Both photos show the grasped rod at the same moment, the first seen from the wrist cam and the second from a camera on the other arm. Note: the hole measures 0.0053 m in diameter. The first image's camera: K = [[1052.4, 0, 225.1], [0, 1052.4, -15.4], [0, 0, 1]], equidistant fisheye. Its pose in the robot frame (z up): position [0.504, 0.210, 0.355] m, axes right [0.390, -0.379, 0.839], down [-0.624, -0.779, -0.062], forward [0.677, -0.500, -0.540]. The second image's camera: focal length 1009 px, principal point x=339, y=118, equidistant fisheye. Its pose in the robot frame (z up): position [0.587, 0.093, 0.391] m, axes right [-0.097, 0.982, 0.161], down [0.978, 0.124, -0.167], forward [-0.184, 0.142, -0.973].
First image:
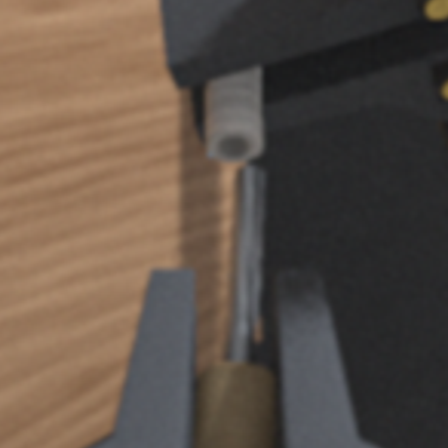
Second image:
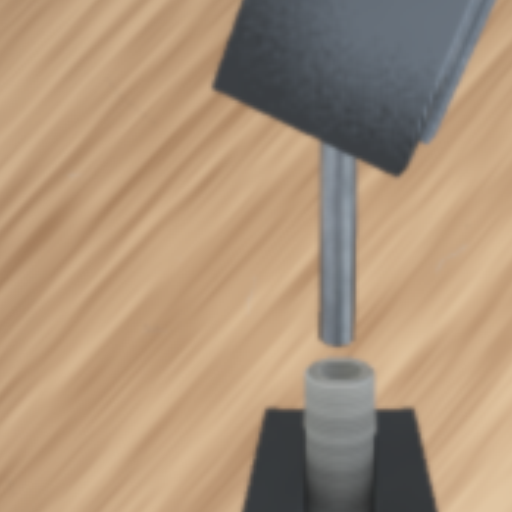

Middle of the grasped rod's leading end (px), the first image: x=249, y=171
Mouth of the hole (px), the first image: x=233, y=147
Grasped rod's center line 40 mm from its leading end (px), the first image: x=234, y=424
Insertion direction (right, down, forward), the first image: [0.01, -0.67, 0.74]
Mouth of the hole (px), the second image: x=339, y=370
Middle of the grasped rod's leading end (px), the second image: x=336, y=341
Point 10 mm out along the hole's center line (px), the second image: x=339, y=293
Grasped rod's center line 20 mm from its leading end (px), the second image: x=338, y=173
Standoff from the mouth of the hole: 4.9 mm
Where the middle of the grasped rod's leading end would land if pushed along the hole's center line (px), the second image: x=336, y=378
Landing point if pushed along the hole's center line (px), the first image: x=248, y=146
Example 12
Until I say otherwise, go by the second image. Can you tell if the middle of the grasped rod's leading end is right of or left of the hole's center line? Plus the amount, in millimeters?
Left, 0.4 mm
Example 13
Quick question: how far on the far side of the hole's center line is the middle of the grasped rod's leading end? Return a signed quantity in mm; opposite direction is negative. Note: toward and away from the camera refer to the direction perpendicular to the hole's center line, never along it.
-2.2
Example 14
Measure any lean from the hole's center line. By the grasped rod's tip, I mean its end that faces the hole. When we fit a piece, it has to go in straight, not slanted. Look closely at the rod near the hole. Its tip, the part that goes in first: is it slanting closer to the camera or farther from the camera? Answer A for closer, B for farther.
A
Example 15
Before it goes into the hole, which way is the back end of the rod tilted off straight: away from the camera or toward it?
The back end is tilted 3° away from the camera.
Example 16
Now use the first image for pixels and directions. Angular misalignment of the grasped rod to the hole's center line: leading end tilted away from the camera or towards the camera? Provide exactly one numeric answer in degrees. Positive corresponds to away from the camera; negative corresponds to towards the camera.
0
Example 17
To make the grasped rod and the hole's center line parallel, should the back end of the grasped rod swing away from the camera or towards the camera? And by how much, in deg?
0°
